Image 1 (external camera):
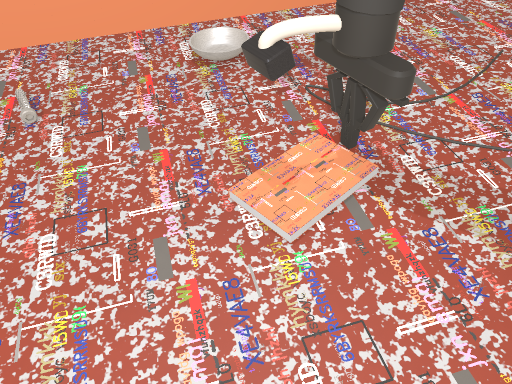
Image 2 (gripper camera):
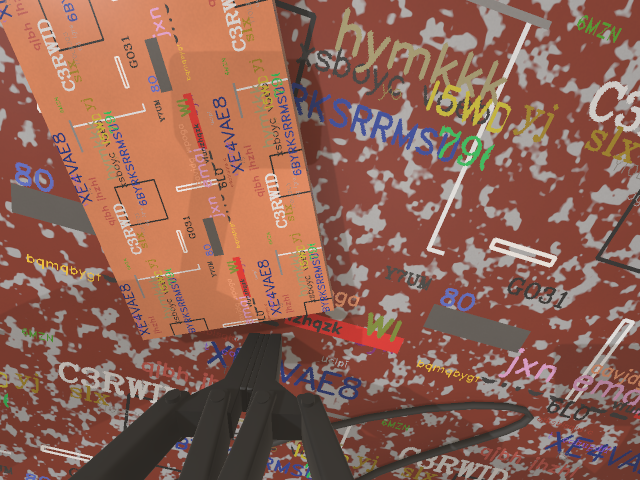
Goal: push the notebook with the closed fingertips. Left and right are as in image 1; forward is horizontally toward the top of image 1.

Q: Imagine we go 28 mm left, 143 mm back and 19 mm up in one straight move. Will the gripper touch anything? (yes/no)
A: yes
